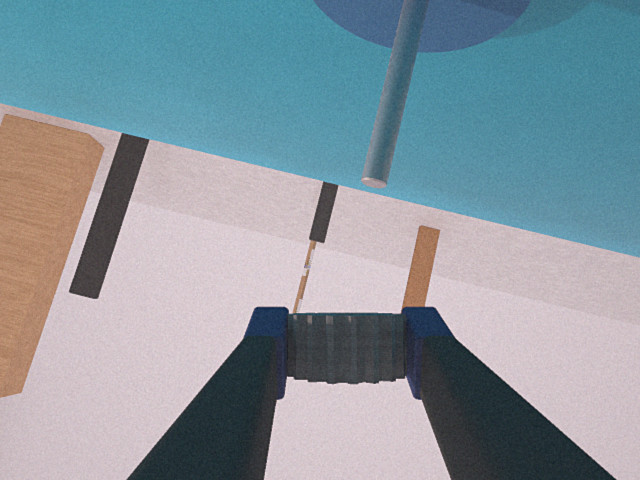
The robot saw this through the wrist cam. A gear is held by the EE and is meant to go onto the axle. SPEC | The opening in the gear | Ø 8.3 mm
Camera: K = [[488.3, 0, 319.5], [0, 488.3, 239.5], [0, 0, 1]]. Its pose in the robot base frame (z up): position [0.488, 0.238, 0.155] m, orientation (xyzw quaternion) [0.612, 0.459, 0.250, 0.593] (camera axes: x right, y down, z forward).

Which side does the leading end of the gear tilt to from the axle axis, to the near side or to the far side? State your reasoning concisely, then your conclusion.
If it were straight, the gear would be seen about 88° from end-on
It's seen about 92° from end-on
Its tail end leans 92 - 88 = 4° to the far side, so its leading end points to the near side
Final answer: near side
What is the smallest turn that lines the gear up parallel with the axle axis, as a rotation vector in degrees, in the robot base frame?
[11, -9, 0]
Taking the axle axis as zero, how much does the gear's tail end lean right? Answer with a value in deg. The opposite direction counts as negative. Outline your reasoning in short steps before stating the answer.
Leading end at (346, 313)
10 mm back along its center line: (346, 351)
If it were straight, that would be at (337, 350)
The difference has a component of 8.9 px right
At about 3.79 px/mm, that's 8.9 / 3.79 = 2.3 mm
Its tail end leans asin(2.3 / 10) = 13° that way, so its leading end points left
Final answer: 13
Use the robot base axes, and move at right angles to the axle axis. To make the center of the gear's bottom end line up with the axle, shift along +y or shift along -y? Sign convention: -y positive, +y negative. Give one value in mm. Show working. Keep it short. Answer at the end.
Move right ≈ -0.8 mm, along [0.43, 0.90, 0.00]
Move to the far side ≈ -0.5 mm, along [0.90, -0.43, 0.00]
y: -0.8 × 0.9 + -0.5 × -0.43 = -0.5 mm
Final answer: 0.5
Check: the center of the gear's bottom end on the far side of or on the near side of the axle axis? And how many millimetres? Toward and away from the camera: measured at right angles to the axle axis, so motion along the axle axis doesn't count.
far side, 0.5 mm
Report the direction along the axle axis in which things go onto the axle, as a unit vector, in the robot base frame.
[0.00, 0.00, -1.00]
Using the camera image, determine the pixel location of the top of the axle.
(373, 184)
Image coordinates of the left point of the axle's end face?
(362, 181)
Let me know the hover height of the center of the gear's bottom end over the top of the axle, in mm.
36.9 mm
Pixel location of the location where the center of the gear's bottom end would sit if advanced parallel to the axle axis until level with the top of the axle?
(376, 185)
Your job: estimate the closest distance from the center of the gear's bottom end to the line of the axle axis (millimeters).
0.9 mm
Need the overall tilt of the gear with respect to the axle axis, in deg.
14 degrees
